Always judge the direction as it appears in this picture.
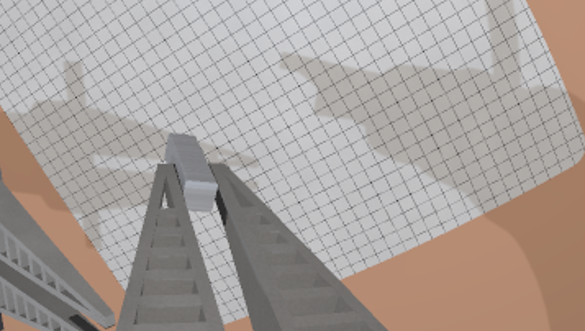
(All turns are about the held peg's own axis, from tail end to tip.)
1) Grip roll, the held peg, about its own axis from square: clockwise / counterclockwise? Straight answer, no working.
clockwise
